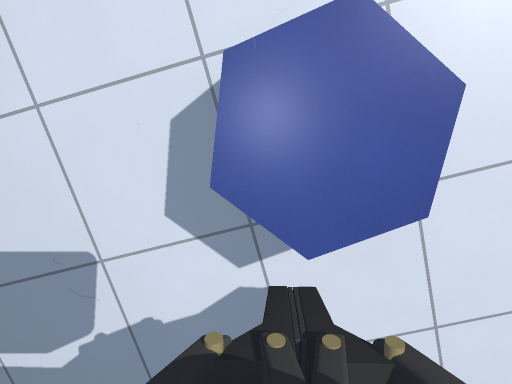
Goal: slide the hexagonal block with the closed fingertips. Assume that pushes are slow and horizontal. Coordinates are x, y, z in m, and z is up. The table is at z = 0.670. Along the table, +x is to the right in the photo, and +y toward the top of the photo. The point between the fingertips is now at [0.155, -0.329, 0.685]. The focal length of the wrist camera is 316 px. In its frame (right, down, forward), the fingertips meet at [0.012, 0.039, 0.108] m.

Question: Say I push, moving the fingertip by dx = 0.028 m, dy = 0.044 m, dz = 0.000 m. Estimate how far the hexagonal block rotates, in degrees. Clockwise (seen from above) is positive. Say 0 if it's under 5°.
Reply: -27
